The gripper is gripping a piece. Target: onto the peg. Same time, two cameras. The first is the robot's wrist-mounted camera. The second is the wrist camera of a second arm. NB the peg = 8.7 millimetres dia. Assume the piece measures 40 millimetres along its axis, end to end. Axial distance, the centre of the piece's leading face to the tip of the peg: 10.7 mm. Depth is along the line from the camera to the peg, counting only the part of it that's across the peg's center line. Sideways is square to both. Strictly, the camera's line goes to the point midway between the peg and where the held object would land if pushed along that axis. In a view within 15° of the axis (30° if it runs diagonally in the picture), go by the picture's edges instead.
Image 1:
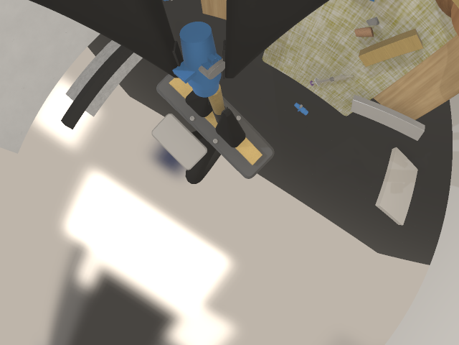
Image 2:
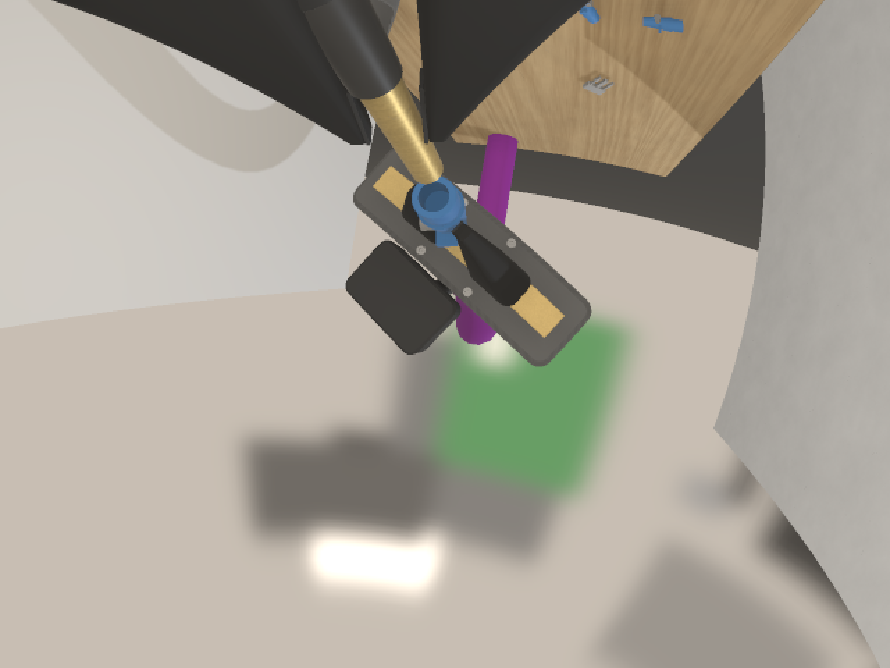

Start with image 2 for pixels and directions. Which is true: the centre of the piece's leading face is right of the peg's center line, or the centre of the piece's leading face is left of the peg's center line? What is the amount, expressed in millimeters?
2.2 mm left
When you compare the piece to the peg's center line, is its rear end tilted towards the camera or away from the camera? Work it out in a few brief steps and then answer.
Leading end at (433, 196)
30 mm back along its center line: (450, 219)
If it were straight, that would be at (450, 225)
The difference has a component of 5.6 px away from the camera
At about 2.51 px/mm, that's 5.6 / 2.51 = 2.2 mm
Its rear end leans asin(2.2 / 30) = 4° that way, so its leading end points towards the camera
Answer: away
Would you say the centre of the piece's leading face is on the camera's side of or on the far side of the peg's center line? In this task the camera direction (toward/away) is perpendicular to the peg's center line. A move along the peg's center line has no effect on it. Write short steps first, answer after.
Image 2: leading end at (433, 196), peg at (427, 169)
Image 1: leading end at (205, 85), peg at (212, 88)
Let g be the gap along the axis, d the offset away from image 2's camera, and s the offset to the right in image 2
s ≈ -2.2 mm
In image 2 it looks 8.0 mm out along the axis: 0.48 g - 0.87 d - 0.02 s = 8.0
In image 1 it looks -3.1 mm across the axis (right is positive): 1.0 d - 0.03 s = -3.1
Solving: g = 10.8 mm, d = -3.2 mm
Answer: camera's side
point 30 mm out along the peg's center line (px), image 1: (204, 60)
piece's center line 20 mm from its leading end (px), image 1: (201, 63)
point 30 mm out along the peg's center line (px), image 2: (447, 206)
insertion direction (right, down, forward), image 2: [-0.18, -0.01, -0.98]
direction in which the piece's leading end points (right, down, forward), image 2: [-0.18, 0.07, -0.98]
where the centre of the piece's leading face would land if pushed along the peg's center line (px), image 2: (425, 182)
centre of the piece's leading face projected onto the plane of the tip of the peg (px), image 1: (208, 93)
